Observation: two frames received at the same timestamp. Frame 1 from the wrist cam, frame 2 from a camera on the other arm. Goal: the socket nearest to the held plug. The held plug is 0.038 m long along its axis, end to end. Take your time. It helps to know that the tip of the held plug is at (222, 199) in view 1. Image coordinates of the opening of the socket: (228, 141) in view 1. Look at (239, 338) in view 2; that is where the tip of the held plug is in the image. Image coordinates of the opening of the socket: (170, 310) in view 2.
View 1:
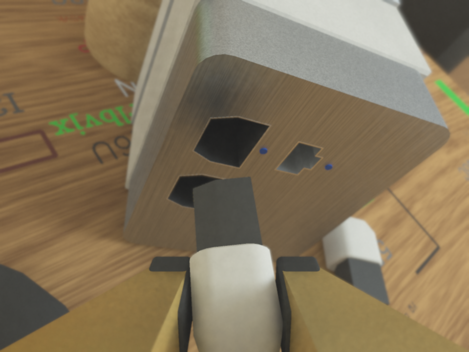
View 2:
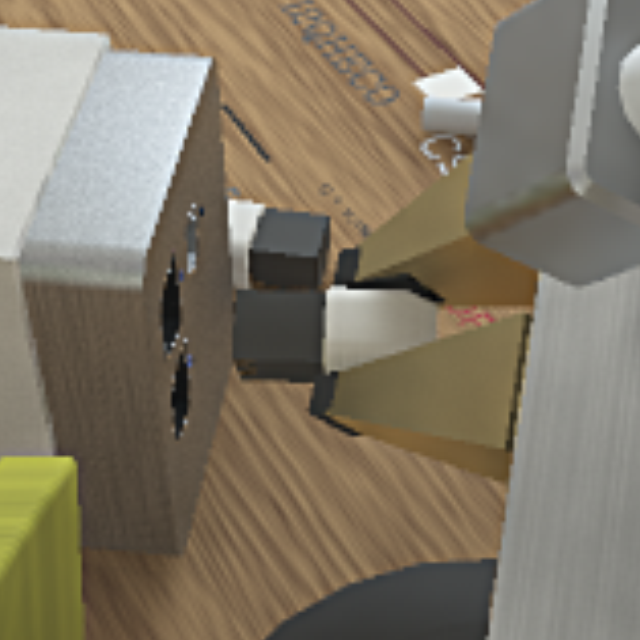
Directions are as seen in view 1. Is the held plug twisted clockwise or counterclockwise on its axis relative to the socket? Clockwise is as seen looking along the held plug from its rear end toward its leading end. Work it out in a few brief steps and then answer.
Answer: Across its leading end, its midline runs from (194, 201) to (249, 196)
Matched to the socket, that would run from (196, 195) to (246, 202)
So it's rolled about 24° counterclockwise
Final answer: counterclockwise
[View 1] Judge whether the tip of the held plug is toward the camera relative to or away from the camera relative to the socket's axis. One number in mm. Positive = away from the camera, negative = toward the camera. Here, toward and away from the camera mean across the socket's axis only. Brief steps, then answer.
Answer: View 1: leading end at (222, 199), socket at (228, 141)
View 2: leading end at (239, 338), socket at (170, 310)
Let g be the gap along the axis, d the offset away from view 1's camera, and s the offset to the right in view 1
s ≈ -2.2 mm
In view 1 it looks 13.4 mm out along the axis: 0.76 g + 0.65 d + 0.01 s = 13.4
In view 2 it looks 13.4 mm out along the axis: 0.98 g + 0.2 d + 0.07 s = 13.4
Solving: g = 12.6 mm, d = 5.9 mm
Final answer: 5.9
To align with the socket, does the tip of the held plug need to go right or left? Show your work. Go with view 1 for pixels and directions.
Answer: Leading end at (222, 199), socket at (228, 141)
Gap along the axis ≈ 12.7 mm
Pushed straight in, it lands at (220, 157)
Its miss has a component of 8.7 px left
Scale that way ≈ 3.99 px/mm
Offset = 8.7 / 3.99 = 2.2 mm
Final answer: right
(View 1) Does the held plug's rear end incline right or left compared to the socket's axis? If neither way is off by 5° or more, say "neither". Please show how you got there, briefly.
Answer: Leading end at (222, 199)
30 mm back along its center line: (237, 330)
If it were straight, that would be at (228, 331)
The difference has a component of 9.3 px right
At about 5.22 px/mm, that's 9.3 / 5.22 = 1.8 mm
Its rear end leans asin(1.8 / 30) = 3° that way, so its leading end points left
Final answer: neither
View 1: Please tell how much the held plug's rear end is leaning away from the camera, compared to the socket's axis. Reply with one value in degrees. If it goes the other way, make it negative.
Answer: -1
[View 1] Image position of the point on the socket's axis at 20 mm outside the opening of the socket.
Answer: (232, 212)
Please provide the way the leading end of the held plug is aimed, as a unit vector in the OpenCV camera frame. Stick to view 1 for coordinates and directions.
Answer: [-0.12, -0.80, 0.59]
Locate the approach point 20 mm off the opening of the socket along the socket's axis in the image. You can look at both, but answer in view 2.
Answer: (275, 319)
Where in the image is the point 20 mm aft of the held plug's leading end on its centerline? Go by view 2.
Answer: (343, 341)
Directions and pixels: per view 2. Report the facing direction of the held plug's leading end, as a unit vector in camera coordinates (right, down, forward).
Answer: [-0.99, -0.03, 0.10]
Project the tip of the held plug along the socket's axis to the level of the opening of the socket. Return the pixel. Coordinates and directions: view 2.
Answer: (173, 332)
